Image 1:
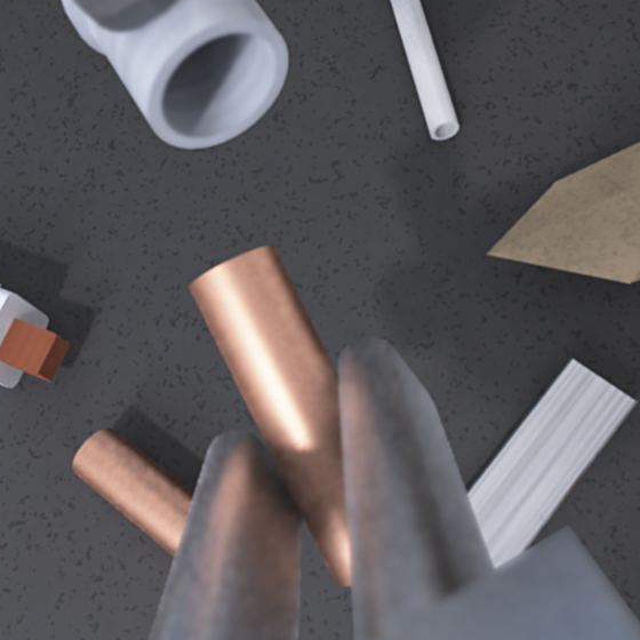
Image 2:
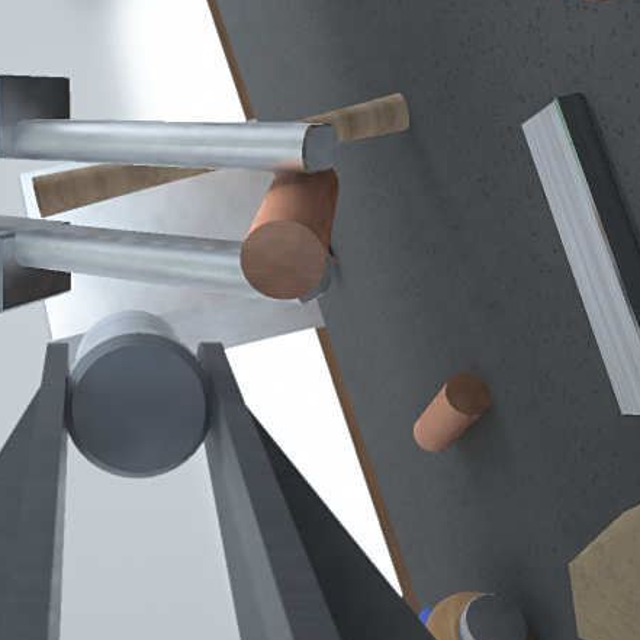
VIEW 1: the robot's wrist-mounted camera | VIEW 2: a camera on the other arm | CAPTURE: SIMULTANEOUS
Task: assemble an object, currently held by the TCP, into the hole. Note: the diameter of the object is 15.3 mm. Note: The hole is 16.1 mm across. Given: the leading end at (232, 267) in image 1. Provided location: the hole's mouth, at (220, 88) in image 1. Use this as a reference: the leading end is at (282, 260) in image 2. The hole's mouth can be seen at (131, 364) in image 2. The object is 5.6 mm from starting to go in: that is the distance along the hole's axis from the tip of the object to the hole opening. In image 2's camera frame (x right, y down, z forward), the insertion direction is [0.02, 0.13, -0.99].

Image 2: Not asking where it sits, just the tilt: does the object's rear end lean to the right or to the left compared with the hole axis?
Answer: Right

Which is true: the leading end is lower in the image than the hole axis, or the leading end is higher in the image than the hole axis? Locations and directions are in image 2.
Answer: Higher

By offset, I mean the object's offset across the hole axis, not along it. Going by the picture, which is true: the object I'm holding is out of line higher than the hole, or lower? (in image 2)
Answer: higher

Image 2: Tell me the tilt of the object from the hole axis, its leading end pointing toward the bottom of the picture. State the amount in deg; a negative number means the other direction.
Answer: +10

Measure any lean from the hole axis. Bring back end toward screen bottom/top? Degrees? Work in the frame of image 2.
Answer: Toward screen bottom, 10°

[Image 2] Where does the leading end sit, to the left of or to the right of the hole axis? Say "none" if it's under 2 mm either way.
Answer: Right

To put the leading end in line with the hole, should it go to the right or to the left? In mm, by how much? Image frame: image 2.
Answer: 27.5 mm left

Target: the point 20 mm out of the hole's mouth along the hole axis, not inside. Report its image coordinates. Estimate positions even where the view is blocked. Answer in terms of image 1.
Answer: (300, 204)

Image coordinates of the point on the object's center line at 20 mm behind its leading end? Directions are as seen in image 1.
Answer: (286, 377)

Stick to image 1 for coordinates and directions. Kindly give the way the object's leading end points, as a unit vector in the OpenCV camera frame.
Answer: [-0.44, -0.90, -0.02]

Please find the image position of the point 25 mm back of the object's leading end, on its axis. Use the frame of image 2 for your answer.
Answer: (294, 221)

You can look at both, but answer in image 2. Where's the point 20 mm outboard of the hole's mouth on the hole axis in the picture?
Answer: (127, 337)

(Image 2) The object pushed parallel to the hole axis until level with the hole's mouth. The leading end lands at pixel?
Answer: (289, 265)

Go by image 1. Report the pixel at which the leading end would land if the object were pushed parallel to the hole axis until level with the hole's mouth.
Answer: (216, 241)
